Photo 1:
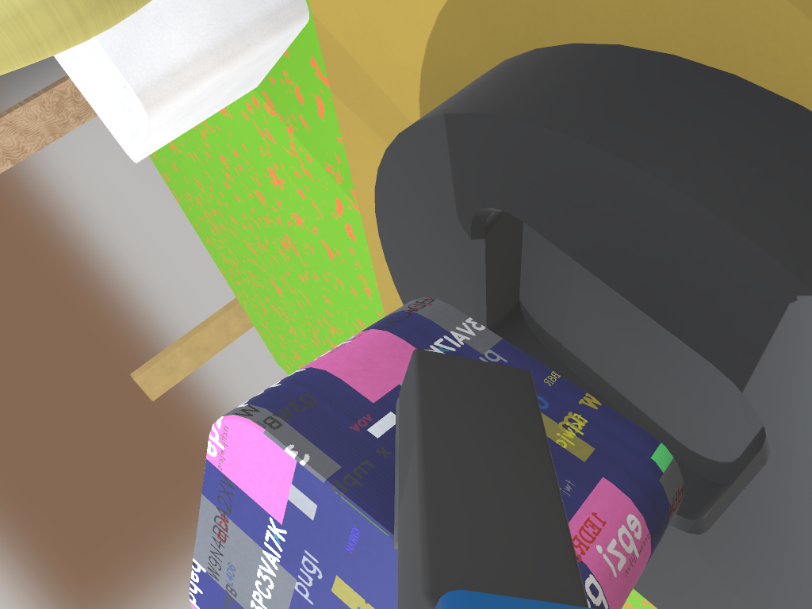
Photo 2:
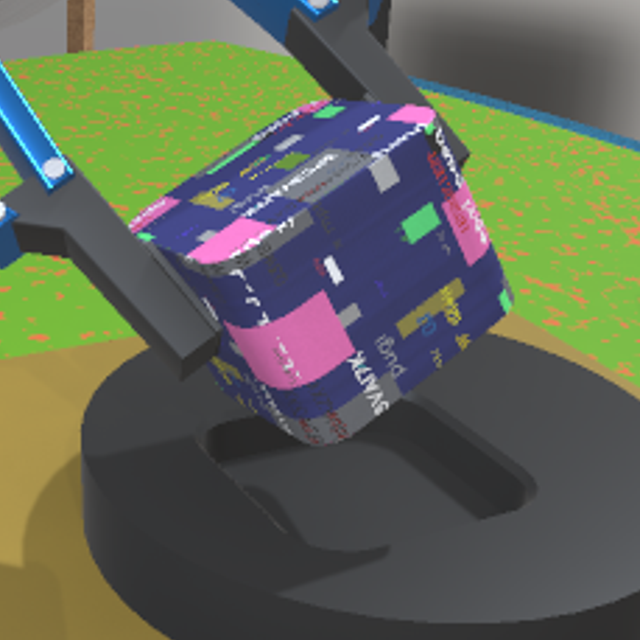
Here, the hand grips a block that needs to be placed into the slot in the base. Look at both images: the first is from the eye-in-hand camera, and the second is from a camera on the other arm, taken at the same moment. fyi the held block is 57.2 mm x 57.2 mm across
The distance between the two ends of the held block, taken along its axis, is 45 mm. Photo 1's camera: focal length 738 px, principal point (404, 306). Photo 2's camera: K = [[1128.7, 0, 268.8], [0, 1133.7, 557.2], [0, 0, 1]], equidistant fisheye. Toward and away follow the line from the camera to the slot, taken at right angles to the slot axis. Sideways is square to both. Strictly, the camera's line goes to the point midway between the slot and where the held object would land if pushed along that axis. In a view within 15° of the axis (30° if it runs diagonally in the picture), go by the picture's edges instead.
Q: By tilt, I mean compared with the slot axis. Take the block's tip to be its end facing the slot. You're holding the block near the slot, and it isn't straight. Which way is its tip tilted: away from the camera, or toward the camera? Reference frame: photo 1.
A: away
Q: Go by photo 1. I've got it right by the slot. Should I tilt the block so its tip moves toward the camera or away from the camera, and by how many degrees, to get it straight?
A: Tip toward the camera, 30°
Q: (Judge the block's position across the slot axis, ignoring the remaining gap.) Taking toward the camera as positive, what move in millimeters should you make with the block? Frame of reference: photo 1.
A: -3.6 mm
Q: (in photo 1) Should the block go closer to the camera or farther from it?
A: Farther
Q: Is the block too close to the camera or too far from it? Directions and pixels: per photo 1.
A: Too close
